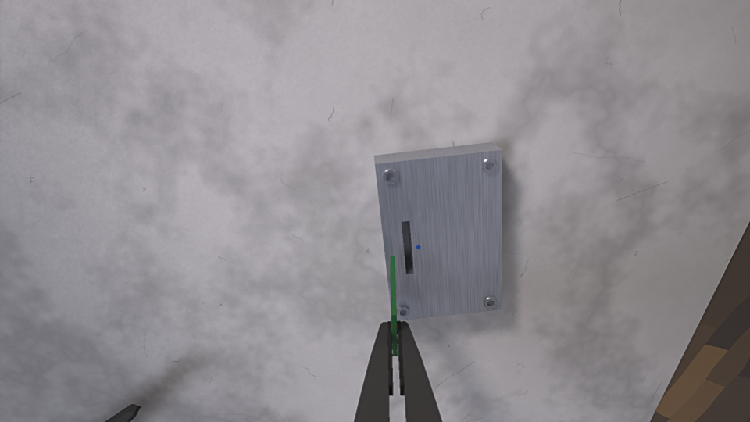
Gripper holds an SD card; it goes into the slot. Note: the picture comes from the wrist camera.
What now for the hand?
Tilt the SD card's tail end 6° to the right and 13° toward the viewer, pivoting on its leading end. Turn it 3° anticlockwise, as seen from its tail end. Move the SD card 8.5 mm to the right and 9.9 mm toward the viewer. Then guide it straight in.
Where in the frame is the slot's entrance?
(407,248)
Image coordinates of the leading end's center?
(393,276)
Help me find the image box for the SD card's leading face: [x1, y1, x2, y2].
[390, 255, 396, 296]
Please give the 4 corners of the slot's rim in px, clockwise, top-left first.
(401,221), (409,220), (414,273), (406,273)
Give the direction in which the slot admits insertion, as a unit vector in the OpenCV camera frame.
[-0.04, -0.37, 0.93]
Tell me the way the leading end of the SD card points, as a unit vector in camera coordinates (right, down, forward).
[0.02, -0.58, 0.81]
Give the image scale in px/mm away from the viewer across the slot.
2.1
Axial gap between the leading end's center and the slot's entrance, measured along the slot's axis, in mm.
4.8 mm
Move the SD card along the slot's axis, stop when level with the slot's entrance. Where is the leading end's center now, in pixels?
(392,271)
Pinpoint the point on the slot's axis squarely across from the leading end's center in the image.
(409,253)
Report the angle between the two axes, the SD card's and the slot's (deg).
14°
